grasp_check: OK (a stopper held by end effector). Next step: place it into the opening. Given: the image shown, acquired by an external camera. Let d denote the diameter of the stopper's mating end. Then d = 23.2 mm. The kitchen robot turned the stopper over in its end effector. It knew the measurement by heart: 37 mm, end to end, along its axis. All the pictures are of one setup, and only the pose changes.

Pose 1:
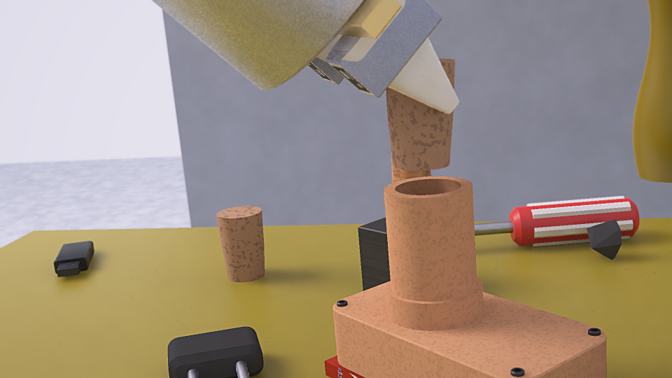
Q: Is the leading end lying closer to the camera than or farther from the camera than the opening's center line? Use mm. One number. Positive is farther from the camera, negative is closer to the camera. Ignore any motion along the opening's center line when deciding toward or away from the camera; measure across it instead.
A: 0.6

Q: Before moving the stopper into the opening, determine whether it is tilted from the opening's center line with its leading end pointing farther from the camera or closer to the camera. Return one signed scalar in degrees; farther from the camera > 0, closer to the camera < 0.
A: -1

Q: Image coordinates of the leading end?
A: (421, 164)

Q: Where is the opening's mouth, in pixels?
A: (427, 186)

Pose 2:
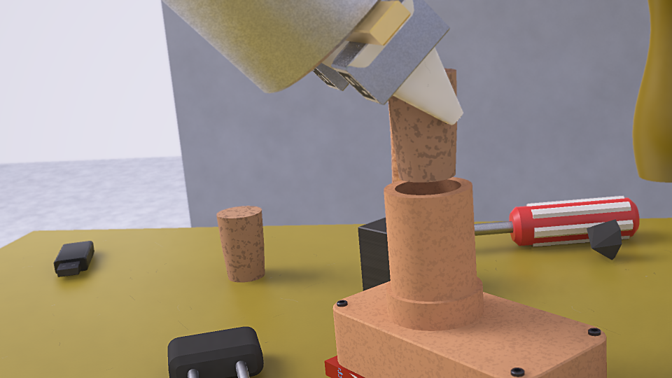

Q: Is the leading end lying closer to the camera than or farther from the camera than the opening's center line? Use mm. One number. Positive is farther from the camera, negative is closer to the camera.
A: 0.0

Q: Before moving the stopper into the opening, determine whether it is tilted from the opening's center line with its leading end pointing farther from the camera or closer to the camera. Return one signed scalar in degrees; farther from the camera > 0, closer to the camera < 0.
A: 0

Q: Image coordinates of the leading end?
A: (427, 175)

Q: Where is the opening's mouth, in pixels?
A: (427, 186)

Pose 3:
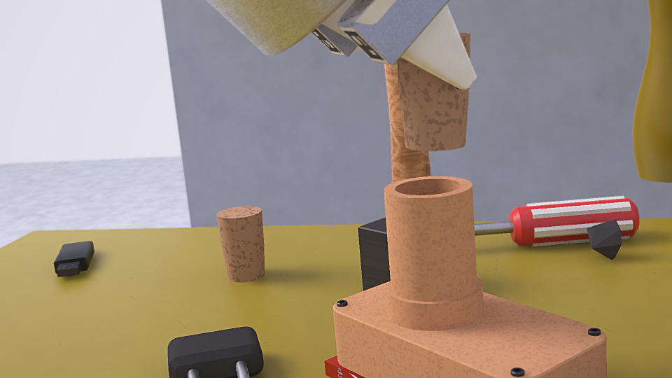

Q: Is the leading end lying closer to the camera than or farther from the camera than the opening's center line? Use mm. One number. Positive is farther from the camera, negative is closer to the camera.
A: -12.8

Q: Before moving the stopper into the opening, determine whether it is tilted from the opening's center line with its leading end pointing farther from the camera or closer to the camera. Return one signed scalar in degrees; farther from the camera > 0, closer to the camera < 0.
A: -1

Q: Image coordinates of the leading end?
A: (435, 145)

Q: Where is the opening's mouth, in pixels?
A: (427, 186)
